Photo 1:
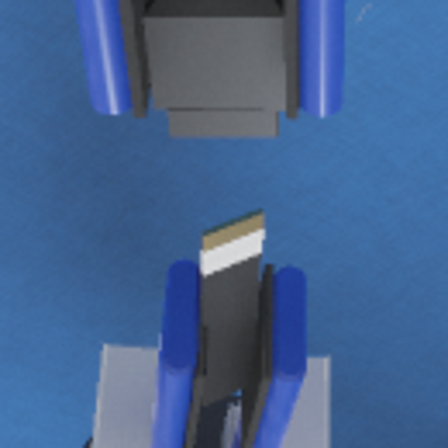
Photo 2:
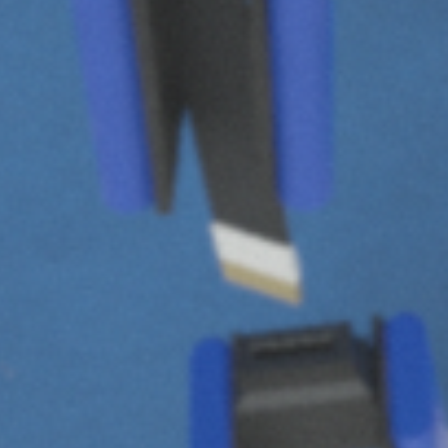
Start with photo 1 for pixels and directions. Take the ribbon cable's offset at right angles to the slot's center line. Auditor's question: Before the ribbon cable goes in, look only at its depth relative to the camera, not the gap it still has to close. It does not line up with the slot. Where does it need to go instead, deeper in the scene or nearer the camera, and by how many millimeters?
Deeper in the scene, 2.5 mm
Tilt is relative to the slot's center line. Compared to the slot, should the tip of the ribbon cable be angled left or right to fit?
Left.
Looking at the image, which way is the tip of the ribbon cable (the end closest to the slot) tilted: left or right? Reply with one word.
right
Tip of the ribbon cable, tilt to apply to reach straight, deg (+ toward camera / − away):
-5°
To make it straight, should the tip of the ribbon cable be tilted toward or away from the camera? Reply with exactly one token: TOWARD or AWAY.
AWAY
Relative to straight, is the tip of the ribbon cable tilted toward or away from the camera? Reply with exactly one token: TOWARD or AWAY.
TOWARD
